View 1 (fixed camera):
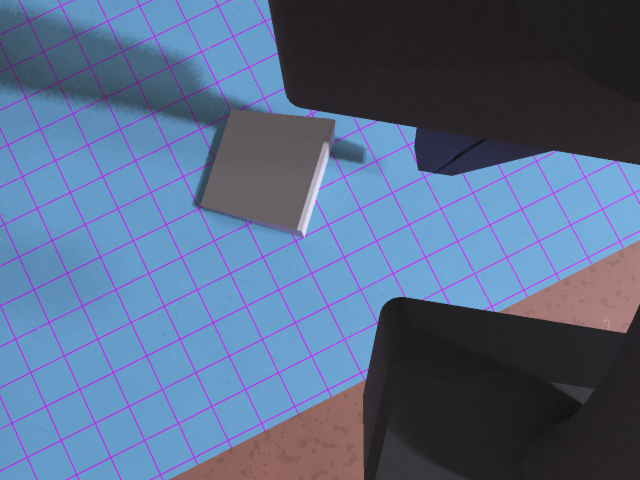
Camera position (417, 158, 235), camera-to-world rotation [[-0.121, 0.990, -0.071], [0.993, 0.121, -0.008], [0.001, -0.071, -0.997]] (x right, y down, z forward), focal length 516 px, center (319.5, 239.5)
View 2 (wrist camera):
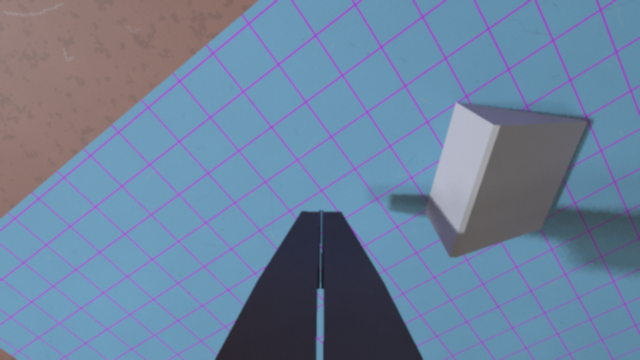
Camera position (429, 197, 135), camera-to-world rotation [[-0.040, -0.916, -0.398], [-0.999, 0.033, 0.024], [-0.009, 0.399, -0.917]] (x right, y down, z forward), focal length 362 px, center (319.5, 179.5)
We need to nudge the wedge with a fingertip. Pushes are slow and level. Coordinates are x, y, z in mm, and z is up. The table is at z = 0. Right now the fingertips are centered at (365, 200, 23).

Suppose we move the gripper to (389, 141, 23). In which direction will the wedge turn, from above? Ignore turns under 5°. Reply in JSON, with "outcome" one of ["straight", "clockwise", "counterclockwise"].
{"outcome": "clockwise"}

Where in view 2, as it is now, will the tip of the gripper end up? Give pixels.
(500, 151)

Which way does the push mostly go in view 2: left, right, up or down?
right
